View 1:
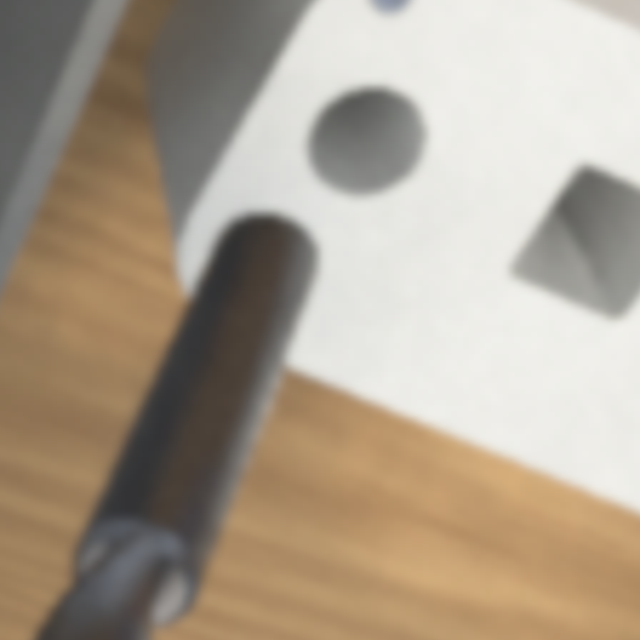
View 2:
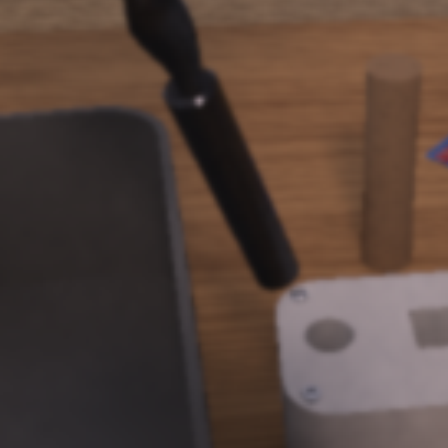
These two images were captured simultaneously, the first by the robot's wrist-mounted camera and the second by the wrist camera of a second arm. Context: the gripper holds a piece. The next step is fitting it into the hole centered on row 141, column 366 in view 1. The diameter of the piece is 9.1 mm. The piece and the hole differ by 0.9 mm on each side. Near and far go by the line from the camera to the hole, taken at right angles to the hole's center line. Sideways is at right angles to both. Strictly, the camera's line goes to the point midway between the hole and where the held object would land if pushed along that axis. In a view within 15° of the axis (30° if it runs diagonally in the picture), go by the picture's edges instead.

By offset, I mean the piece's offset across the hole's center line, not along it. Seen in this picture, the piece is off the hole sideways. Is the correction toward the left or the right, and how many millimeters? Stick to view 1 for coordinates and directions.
Toward the right, 10.8 mm

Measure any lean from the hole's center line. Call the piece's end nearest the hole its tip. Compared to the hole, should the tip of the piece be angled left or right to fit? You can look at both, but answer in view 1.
Left.

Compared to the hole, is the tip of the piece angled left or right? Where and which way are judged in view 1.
Right.
